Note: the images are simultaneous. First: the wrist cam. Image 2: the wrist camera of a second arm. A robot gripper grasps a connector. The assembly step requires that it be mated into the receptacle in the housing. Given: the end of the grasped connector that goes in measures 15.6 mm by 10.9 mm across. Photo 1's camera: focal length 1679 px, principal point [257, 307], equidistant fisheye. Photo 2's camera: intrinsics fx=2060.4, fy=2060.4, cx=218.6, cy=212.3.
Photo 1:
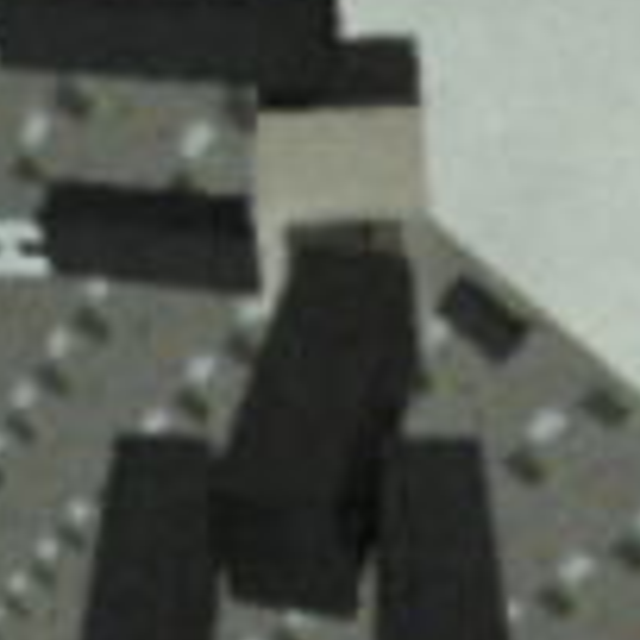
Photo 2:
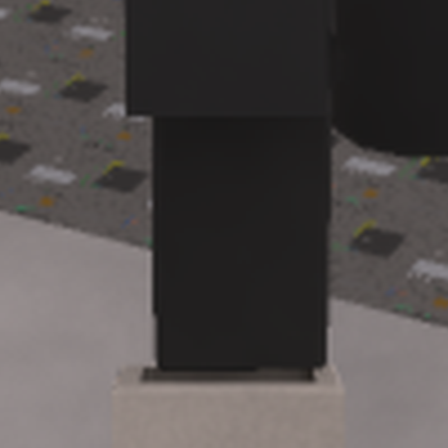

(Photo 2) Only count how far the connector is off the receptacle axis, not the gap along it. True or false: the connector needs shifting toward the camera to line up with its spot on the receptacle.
True
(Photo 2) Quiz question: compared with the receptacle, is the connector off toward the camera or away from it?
Away from it
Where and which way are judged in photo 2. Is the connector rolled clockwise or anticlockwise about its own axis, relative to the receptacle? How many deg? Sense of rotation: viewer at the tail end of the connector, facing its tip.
Anticlockwise, 3°
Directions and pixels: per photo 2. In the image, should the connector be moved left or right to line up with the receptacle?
Left
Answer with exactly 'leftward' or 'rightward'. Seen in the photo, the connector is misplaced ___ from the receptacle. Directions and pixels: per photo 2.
rightward
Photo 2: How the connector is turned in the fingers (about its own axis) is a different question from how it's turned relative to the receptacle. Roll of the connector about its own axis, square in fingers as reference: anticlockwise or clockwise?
Anticlockwise
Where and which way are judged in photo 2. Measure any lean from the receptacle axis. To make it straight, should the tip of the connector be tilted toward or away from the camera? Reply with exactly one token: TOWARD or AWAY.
TOWARD
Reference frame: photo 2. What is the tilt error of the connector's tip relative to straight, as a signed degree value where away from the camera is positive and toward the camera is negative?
+15°
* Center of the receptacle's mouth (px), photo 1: [347, 280]
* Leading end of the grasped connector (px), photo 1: [361, 304]
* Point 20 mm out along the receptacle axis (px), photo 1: [350, 448]
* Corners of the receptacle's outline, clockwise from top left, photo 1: [281, 223], [404, 217], [408, 333], [294, 338]
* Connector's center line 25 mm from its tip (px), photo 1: [292, 518]
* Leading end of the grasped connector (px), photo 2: [238, 349]
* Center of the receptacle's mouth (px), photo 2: [227, 375]
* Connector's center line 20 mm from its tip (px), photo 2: [240, 142]
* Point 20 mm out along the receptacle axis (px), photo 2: [227, 158]
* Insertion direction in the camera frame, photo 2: [0.00, 1.00, 0.06]
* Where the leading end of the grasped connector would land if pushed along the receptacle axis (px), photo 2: [238, 373]
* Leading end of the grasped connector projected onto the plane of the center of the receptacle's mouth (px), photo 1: [360, 287]
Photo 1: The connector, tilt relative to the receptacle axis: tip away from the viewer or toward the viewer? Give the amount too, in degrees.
Toward, 1°
